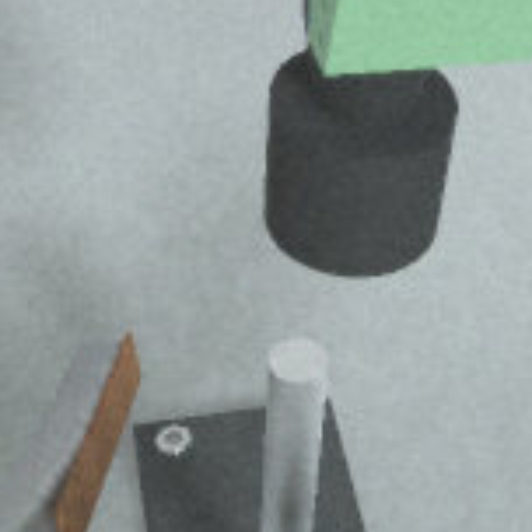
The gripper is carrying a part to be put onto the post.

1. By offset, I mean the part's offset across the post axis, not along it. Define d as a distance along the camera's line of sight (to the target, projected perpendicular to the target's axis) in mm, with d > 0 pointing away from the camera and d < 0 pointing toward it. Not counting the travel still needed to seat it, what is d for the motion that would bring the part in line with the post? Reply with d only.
-1.1
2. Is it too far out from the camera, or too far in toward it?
Too far out from the camera, 1.1 mm.
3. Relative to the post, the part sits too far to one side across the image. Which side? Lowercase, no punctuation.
right
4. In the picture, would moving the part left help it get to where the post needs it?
Yes
